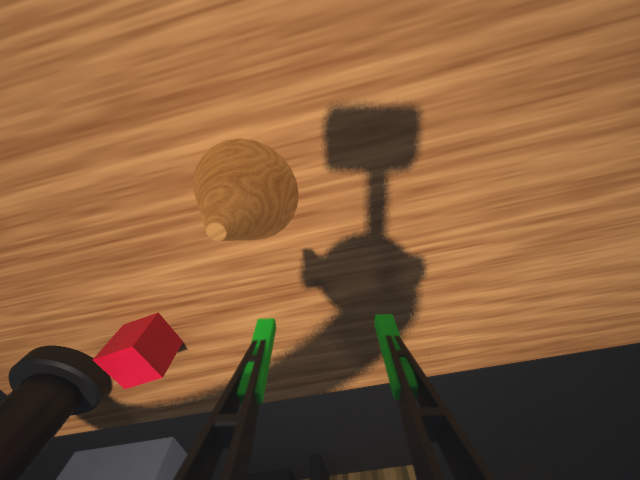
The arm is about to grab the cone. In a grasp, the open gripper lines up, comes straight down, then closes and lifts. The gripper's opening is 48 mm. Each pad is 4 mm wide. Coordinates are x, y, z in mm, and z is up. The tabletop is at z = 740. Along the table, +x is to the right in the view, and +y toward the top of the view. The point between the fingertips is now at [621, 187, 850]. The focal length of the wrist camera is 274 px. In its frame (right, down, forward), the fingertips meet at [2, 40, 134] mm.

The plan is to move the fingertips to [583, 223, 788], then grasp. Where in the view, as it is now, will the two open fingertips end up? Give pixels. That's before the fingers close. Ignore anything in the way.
[223, 209] and [300, 206]

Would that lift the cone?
No.
